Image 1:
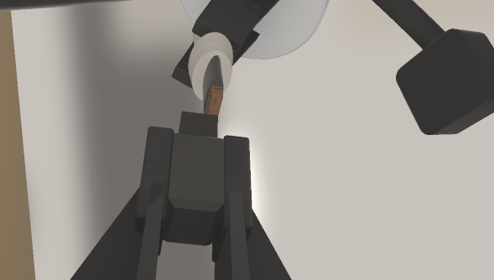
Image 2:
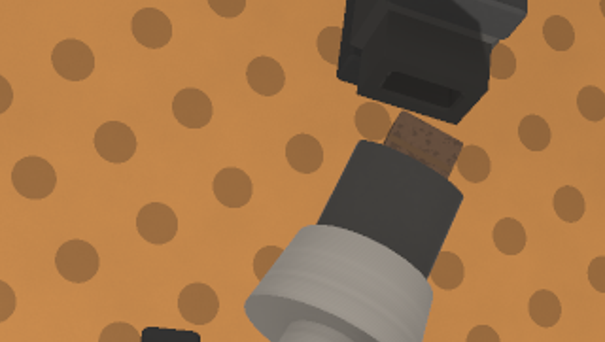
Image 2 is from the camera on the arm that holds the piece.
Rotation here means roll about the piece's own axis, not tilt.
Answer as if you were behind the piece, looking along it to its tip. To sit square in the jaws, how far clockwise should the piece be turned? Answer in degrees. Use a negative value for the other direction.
-9
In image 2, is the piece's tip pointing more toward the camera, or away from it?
Away
